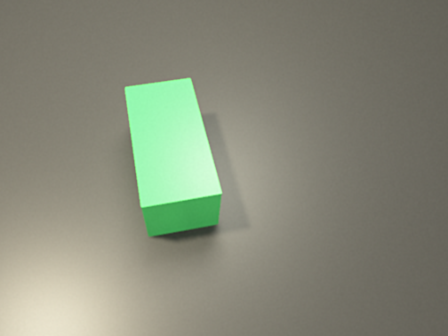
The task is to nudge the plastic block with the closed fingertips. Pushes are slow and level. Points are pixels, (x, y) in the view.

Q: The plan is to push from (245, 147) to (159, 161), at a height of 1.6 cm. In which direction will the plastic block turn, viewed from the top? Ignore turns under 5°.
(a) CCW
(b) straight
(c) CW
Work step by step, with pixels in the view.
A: In the view, it goes mostly left.
The center of mass is at (170, 153). Projected to the push's height, it's at (170, 159).
The push's line passes through the center of mass.
Pushing left, through the center of mass, slides it with almost no turn.
Answer: b
